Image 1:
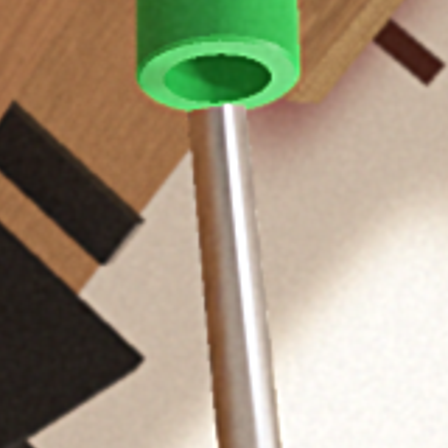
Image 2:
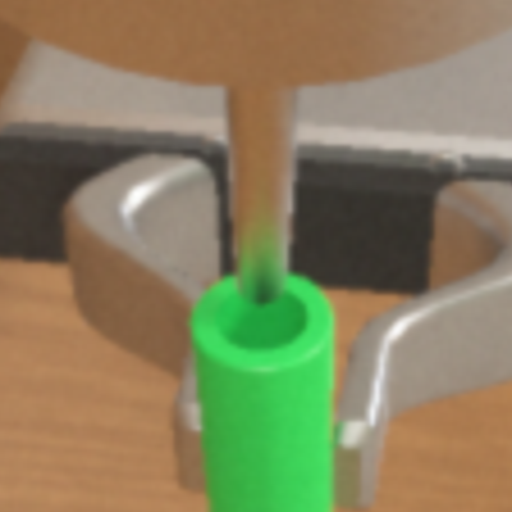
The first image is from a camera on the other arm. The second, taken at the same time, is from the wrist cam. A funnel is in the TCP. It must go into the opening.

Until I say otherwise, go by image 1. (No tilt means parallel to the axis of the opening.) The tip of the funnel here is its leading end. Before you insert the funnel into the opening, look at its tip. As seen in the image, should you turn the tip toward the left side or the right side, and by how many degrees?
The right side, 4 degrees
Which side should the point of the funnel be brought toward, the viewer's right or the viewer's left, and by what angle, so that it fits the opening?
The viewer's right, 4°
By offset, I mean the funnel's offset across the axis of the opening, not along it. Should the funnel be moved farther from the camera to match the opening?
Yes
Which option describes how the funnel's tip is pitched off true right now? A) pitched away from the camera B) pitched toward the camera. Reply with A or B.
B
